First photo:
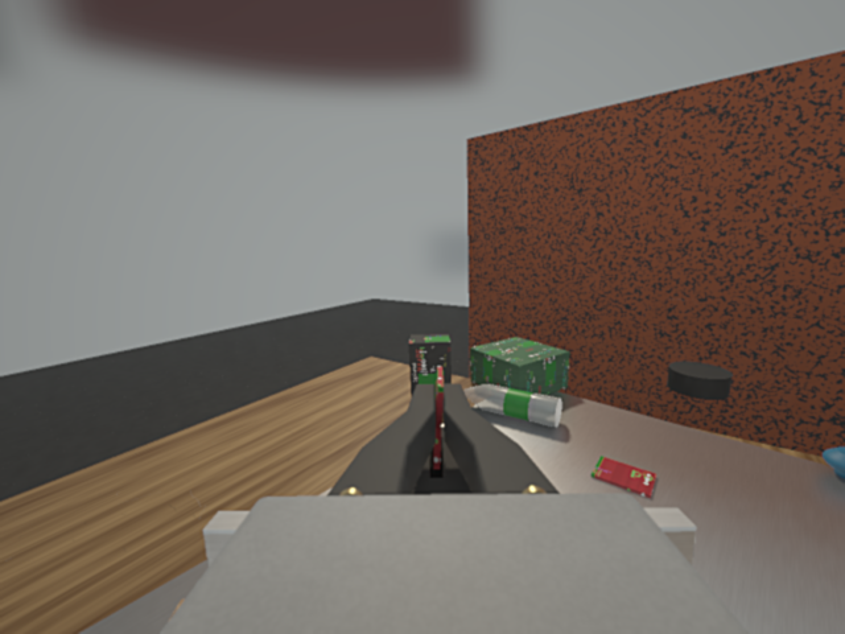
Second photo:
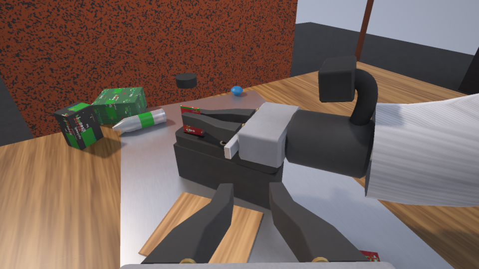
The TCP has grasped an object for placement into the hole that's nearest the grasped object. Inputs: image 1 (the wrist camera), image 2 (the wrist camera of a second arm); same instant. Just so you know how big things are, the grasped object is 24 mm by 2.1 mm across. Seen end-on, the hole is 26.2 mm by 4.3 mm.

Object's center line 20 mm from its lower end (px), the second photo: [191, 117]
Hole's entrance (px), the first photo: [436, 455]
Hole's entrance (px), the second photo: [194, 134]
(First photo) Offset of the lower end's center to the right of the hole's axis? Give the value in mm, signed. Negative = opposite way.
0.1
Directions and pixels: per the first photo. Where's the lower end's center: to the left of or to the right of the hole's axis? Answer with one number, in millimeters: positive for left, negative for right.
-0.1
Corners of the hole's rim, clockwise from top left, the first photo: [431, 437], [441, 437], [442, 477], [430, 477]
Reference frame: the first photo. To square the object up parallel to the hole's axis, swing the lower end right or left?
Right
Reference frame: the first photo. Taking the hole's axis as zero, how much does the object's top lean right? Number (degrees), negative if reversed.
4
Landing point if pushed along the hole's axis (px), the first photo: [436, 453]
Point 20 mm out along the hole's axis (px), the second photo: [192, 118]
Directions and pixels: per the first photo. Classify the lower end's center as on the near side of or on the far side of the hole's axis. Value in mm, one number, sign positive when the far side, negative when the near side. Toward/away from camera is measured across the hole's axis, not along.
1.3
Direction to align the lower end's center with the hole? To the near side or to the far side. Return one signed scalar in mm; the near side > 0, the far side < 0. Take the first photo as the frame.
1.3
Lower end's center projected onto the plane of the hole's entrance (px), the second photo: [193, 133]
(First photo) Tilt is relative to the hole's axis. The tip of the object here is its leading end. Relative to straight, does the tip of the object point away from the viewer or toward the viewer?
toward
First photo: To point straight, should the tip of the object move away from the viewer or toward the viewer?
away
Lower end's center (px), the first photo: [436, 451]
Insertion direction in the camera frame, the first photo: [0.04, 0.98, 0.21]
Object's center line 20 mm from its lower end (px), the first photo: [438, 404]
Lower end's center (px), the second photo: [193, 133]
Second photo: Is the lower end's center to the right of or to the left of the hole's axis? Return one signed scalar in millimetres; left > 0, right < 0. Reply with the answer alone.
1.0
